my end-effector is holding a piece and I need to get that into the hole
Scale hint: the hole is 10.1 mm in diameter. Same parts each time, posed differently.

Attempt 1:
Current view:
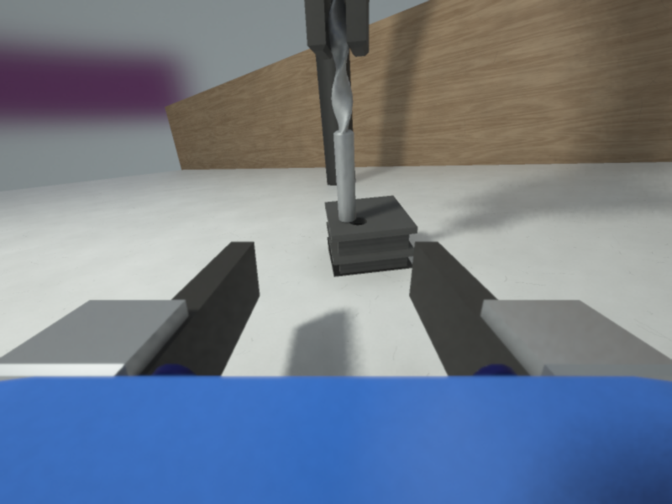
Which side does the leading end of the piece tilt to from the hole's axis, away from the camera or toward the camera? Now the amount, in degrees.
0°
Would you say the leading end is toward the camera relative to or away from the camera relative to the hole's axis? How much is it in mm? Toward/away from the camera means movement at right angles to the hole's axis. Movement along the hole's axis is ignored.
Away, 1.7 mm
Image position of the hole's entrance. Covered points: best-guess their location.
(358, 221)
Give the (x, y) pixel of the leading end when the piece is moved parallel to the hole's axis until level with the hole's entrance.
(347, 220)

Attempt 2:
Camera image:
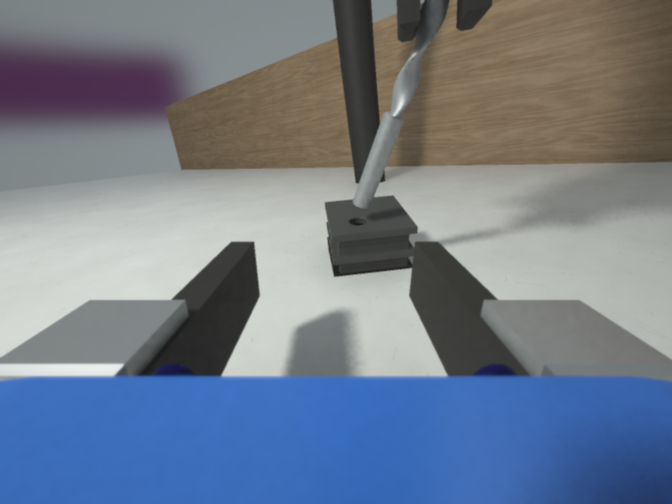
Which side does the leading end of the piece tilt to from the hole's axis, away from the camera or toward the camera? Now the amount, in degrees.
Away, 3°
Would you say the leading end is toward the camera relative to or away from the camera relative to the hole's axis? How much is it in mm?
Toward, 0.2 mm
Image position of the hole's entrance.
(358, 221)
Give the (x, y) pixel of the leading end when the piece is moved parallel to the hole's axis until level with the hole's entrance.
(360, 221)

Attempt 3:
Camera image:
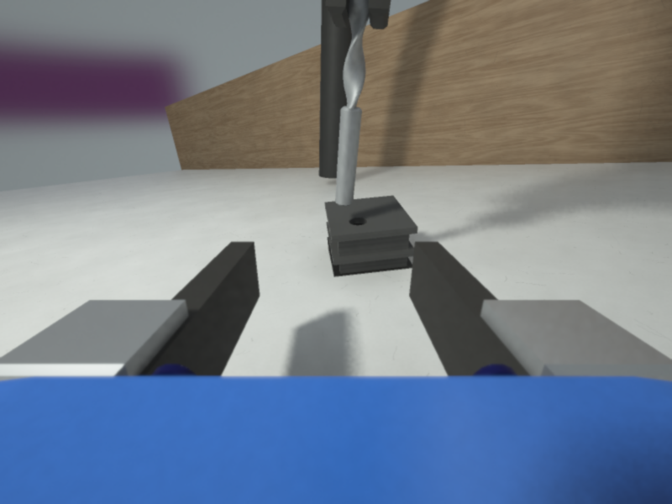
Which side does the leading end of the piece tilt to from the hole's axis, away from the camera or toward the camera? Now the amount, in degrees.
Away, 1°
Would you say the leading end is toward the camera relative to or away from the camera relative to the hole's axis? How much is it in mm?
Away, 1.3 mm
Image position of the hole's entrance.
(358, 221)
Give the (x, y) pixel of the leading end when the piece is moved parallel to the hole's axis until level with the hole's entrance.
(344, 220)
